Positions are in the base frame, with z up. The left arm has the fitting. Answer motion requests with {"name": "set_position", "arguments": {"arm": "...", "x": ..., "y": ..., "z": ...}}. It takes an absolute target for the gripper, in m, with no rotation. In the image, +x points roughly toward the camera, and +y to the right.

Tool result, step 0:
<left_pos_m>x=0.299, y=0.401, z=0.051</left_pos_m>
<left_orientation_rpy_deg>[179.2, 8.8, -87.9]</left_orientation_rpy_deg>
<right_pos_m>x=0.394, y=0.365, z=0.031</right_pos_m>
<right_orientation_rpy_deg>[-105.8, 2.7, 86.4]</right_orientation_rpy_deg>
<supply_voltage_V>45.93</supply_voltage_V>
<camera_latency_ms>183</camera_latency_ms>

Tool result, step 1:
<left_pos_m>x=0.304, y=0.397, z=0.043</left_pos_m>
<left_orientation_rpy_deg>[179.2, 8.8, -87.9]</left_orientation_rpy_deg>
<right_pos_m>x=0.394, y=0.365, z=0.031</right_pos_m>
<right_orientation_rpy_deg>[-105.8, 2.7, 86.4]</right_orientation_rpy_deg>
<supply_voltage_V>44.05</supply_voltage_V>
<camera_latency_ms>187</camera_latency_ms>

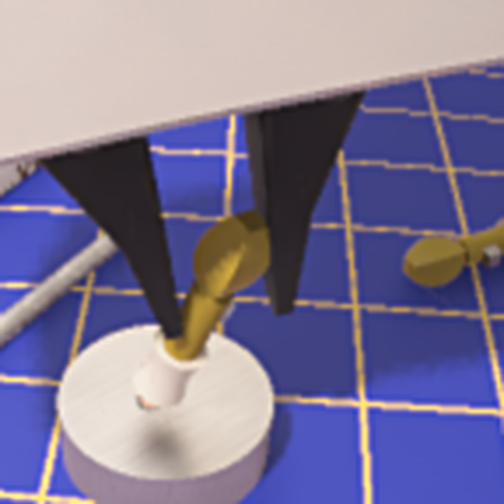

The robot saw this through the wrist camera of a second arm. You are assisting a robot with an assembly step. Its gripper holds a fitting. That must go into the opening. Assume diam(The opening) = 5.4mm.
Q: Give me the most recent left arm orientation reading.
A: [179.2, 8.8, -87.9]
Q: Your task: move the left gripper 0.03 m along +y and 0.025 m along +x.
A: {"name": "set_position", "arguments": {"arm": "left", "x": 0.329, "y": 0.427, "z": 0.043}}
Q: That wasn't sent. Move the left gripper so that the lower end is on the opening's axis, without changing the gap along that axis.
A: {"name": "set_position", "arguments": {"arm": "left", "x": 0.300, "y": 0.397, "z": 0.043}}
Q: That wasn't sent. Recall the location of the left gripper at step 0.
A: x=0.299, y=0.401, z=0.051
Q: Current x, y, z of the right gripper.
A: x=0.394, y=0.365, z=0.031
